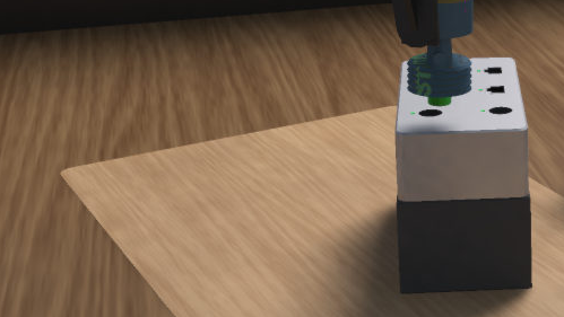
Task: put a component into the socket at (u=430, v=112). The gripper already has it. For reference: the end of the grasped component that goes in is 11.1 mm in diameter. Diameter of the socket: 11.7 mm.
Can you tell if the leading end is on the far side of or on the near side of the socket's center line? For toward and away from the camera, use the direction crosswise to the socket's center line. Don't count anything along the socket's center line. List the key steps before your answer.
Leading end at [439, 102], socket at [430, 112]
Gap along the axis ≈ 11.2 mm
Pushed straight in, it lands at [440, 125]
Its miss has a component of 12.8 px to the near side
Scale that way ≈ 0.66 px/mm
Offset = 12.8 / 0.66 = 19.4 mm
So: near side
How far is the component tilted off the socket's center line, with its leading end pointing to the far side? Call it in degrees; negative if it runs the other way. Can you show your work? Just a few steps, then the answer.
Leading end at [439, 102]
30 mm back along its center line: [439, 41]
If it were straight, that would be at [437, 41]
The difference has a component of 0.0 px to the near side
At about 0.56 px/mm, that's 0.0 / 0.56 = 0.0 mm
Its upper end leans asin(0.0 / 30) = 0° that way
So: 0
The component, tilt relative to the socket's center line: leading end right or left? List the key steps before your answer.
Leading end at [439, 102]
30 mm back along its center line: [439, 41]
If it were straight, that would be at [437, 41]
The difference has a component of 2.3 px right
At about 2.15 px/mm, that's 2.3 / 2.15 = 1.1 mm
Its upper end leans asin(1.1 / 30) = 2° that way, so its leading end points left
So: left
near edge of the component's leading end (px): [439, 106]
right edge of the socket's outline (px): [442, 112]
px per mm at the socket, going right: 2.1
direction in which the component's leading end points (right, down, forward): [-0.02, 0.96, 0.26]
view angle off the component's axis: 72 deg
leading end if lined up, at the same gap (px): [429, 91]
